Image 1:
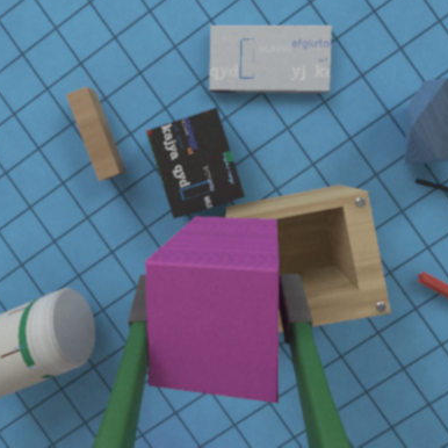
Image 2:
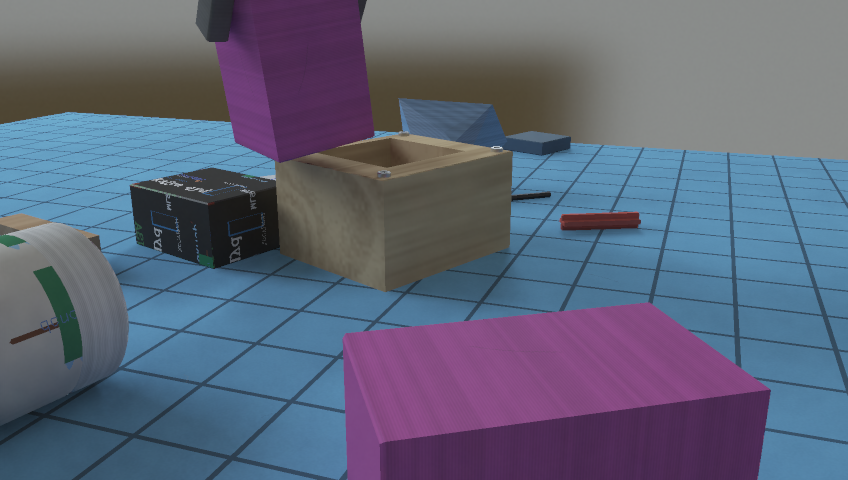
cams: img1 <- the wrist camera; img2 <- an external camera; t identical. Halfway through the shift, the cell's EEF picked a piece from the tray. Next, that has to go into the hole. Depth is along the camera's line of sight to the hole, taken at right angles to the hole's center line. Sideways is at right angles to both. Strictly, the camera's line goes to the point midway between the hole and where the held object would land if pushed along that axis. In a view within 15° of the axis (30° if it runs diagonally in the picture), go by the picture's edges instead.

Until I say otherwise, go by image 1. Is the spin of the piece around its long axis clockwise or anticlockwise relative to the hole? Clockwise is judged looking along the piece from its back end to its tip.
clockwise
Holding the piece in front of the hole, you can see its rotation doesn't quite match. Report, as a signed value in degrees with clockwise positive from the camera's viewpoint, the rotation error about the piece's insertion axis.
+11 degrees
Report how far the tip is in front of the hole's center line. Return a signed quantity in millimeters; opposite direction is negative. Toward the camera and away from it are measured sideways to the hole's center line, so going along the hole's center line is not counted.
19.4
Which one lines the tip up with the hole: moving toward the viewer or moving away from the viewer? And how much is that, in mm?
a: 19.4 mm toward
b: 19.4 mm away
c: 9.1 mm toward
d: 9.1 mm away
b
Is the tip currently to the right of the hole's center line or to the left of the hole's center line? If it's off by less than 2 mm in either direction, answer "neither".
left
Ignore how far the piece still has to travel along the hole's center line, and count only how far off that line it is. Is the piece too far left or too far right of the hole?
left
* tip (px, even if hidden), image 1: (235, 257)
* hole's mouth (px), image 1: (307, 256)
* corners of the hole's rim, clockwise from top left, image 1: (256, 222), (343, 206), (359, 291), (273, 306)
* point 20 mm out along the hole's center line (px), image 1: (316, 268)
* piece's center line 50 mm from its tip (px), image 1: (222, 295)
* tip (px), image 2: (303, 140)
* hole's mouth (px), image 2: (388, 151)
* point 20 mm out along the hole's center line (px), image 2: (388, 109)
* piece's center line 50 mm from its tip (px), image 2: (285, 25)
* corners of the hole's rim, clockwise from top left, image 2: (311, 151), (390, 137), (465, 151), (386, 167)
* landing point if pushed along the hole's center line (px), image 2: (304, 161)
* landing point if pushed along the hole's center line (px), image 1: (235, 252)
